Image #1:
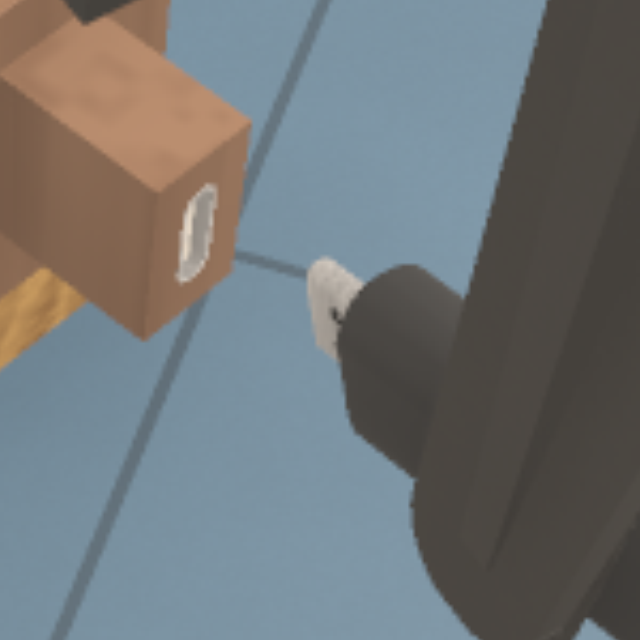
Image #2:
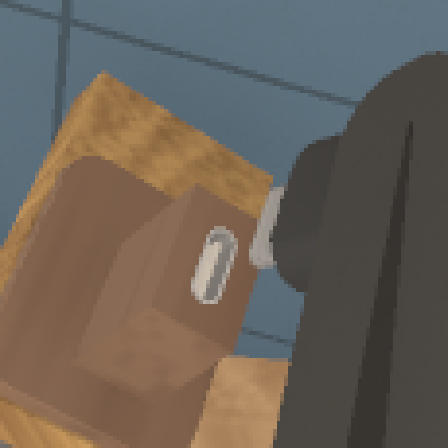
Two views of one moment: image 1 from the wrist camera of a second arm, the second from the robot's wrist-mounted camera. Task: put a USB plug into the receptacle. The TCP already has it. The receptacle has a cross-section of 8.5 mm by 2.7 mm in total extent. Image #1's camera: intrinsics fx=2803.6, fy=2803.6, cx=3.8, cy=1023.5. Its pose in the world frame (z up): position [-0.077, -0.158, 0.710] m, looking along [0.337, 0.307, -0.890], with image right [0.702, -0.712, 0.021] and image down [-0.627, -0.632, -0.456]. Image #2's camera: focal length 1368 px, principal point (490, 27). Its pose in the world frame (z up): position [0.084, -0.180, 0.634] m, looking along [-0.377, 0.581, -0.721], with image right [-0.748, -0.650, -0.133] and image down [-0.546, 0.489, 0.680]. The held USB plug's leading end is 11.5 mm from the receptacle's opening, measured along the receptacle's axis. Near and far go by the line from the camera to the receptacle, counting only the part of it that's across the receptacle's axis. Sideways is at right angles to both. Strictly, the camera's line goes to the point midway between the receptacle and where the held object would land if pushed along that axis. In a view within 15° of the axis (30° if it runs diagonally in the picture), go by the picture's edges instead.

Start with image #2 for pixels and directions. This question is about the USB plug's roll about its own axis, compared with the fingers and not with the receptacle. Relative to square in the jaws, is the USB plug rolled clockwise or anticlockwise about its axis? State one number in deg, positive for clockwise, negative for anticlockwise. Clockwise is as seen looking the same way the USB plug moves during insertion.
-7
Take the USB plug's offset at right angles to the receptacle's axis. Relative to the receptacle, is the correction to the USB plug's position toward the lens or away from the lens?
Away from the lens
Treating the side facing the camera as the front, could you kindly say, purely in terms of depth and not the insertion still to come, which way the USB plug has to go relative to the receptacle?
Toward the back
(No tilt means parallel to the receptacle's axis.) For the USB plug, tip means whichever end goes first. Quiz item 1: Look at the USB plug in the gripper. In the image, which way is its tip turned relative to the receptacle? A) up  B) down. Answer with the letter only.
A
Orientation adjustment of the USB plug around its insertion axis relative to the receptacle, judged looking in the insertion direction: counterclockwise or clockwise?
clockwise
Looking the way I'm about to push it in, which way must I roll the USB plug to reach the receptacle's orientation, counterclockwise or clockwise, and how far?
Clockwise, 7°.
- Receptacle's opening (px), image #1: (196, 234)
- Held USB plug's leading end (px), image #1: (322, 301)
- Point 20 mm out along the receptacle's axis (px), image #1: (401, 387)
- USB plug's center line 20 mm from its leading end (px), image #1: (507, 443)
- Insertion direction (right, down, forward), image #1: [-0.71, -0.63, 0.31]
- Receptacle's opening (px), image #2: (214, 265)
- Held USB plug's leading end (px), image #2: (267, 228)
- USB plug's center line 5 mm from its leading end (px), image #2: (300, 220)
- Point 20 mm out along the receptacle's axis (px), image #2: (327, 182)
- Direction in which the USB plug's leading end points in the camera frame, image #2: [-0.73, 0.24, 0.64]
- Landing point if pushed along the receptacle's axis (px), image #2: (204, 273)
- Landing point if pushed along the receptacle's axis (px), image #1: (205, 214)
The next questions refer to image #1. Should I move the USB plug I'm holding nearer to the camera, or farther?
I should move it farther.
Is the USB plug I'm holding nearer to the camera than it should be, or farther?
It's nearer than it should be.
